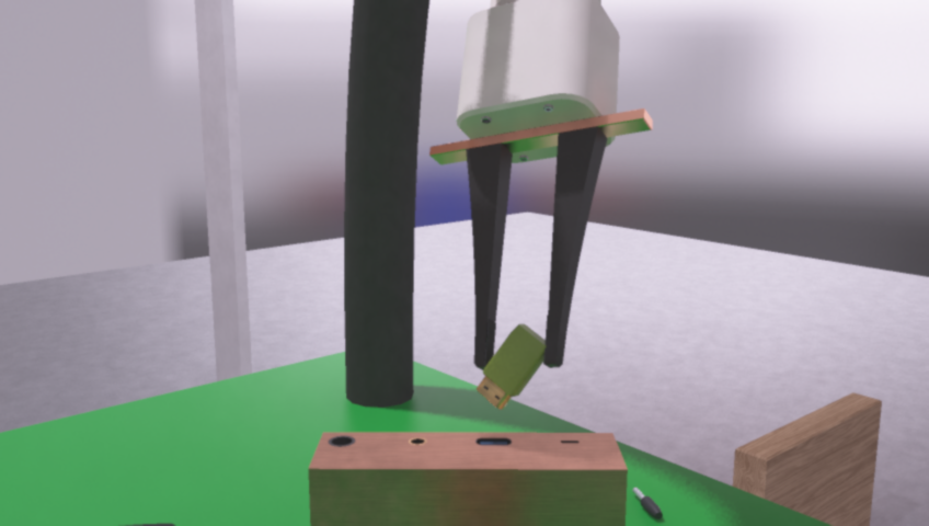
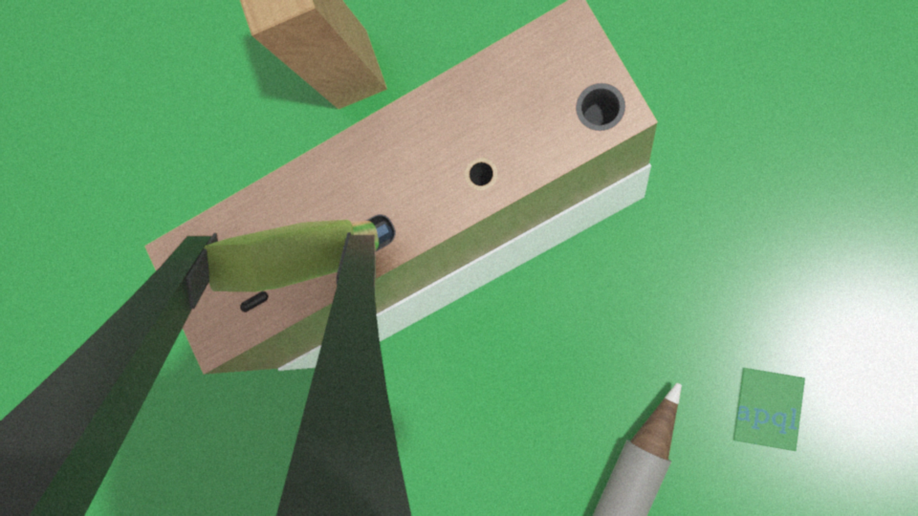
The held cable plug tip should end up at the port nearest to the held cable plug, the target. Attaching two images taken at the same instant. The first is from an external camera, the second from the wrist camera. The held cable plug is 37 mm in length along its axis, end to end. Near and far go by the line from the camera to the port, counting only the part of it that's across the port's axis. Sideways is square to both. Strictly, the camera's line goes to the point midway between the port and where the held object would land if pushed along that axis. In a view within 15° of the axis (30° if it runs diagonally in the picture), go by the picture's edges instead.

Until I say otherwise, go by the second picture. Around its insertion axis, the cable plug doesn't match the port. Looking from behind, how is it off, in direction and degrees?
Clockwise by 27°
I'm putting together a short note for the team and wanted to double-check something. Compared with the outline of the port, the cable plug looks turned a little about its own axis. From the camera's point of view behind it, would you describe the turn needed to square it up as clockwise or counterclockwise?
Counterclockwise
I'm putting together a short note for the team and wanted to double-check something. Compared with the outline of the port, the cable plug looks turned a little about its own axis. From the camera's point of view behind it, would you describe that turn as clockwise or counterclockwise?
Clockwise
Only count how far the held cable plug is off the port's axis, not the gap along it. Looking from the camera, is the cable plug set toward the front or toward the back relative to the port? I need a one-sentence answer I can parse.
It is set toward the front.
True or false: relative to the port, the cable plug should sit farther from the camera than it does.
True
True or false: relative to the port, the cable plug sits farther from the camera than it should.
False
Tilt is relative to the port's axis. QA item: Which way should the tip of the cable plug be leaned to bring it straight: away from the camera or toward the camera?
The tip should be leaned 23° away from the camera.
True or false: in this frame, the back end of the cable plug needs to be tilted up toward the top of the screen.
True
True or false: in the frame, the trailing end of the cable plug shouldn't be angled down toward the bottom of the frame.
True
